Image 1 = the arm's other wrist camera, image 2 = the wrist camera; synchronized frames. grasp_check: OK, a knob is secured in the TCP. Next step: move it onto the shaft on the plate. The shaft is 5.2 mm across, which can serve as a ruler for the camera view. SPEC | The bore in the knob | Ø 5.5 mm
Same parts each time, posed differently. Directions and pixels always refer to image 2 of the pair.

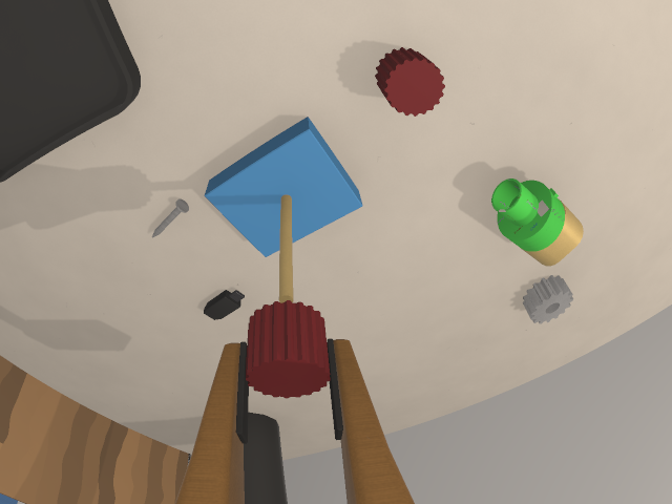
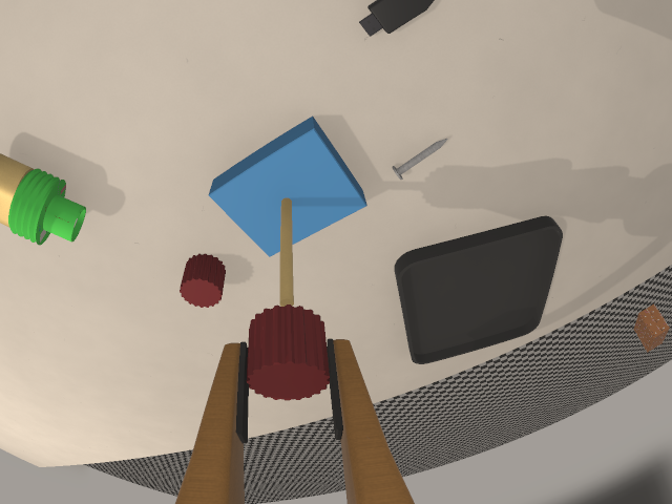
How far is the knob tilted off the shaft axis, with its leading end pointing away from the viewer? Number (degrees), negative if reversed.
0.1

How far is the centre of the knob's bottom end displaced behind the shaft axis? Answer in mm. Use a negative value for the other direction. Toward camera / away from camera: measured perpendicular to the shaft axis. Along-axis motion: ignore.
0.1

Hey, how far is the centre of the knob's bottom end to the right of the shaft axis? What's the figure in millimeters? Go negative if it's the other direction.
0.0

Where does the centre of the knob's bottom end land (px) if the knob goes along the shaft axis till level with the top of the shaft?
(286, 303)

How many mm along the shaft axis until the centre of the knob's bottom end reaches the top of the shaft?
11.1 mm

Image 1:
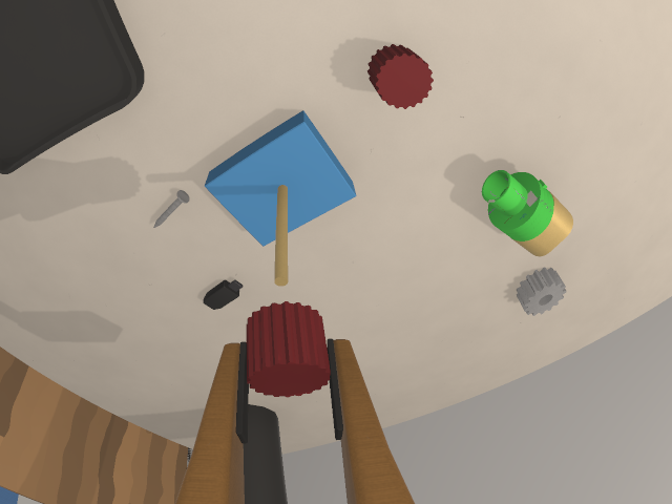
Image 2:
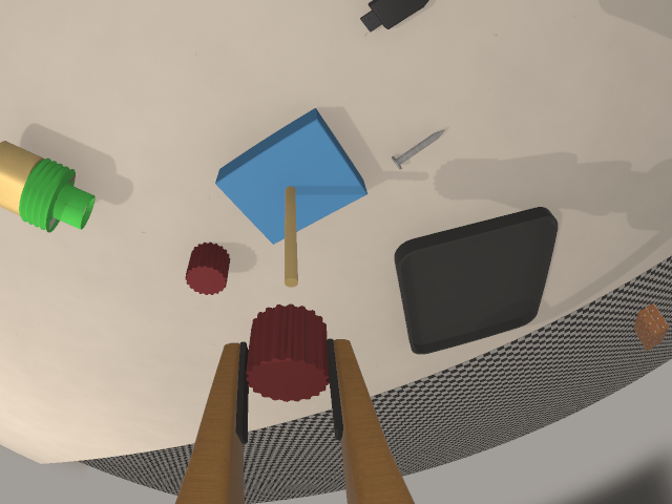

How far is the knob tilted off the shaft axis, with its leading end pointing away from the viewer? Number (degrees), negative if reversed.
3.7

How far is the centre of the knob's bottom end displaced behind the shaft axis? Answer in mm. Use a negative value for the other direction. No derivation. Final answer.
1.2

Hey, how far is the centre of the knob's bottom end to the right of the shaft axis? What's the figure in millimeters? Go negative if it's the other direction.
-1.2

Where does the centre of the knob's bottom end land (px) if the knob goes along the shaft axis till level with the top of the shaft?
(288, 284)

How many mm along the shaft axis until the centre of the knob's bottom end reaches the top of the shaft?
21.0 mm

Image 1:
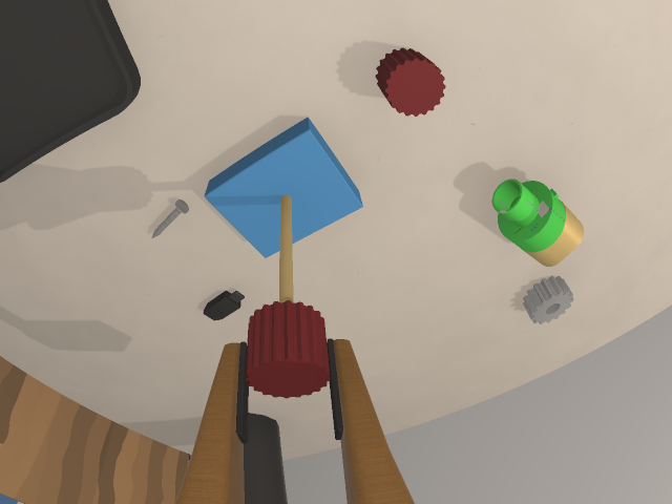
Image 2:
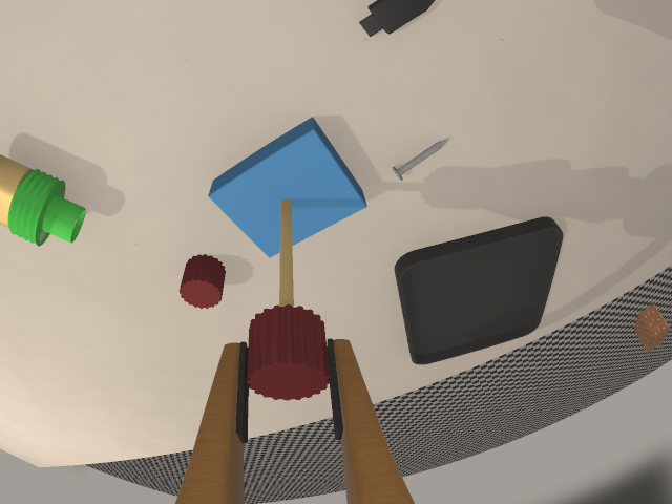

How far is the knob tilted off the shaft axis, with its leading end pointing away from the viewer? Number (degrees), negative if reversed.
0.0

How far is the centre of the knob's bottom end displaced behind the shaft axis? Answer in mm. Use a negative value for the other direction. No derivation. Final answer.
0.0

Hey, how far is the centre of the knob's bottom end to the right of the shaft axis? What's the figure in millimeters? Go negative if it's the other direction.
0.0

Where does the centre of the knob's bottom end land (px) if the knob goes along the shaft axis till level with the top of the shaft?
(286, 305)

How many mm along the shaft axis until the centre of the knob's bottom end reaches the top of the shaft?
10.5 mm

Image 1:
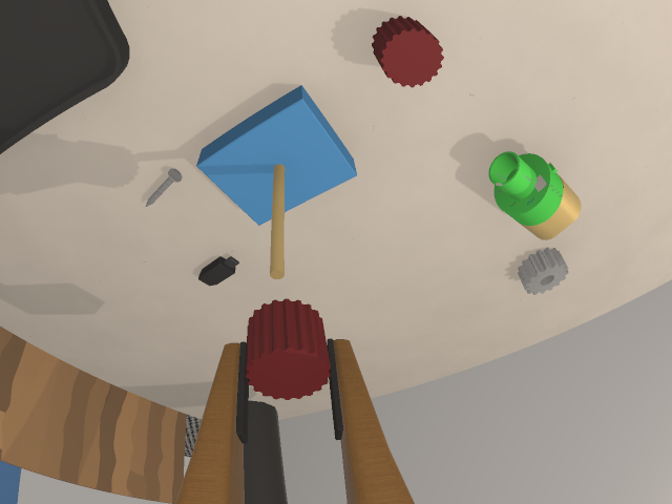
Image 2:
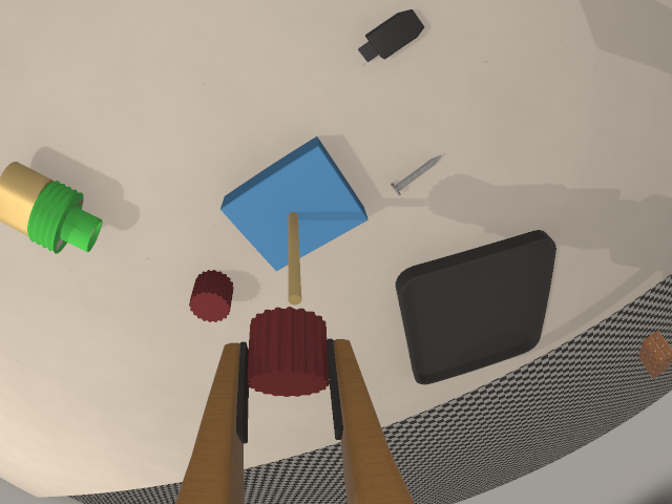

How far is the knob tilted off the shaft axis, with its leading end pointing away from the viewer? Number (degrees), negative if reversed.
-15.5

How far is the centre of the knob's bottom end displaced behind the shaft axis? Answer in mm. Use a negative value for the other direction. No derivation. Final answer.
-5.2

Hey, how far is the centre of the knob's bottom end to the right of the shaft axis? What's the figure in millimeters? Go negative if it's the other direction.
-2.6

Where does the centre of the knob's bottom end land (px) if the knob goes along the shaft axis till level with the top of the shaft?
(287, 290)

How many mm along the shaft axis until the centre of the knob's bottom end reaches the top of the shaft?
18.6 mm
